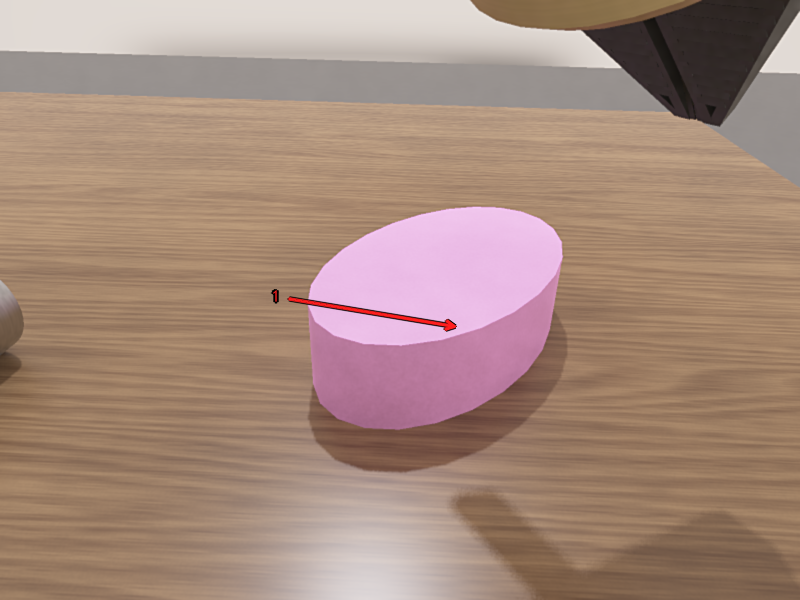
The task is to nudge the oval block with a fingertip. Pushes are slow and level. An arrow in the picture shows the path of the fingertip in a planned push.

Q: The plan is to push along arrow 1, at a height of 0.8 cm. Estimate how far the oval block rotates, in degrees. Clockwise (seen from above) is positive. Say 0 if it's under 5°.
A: -27
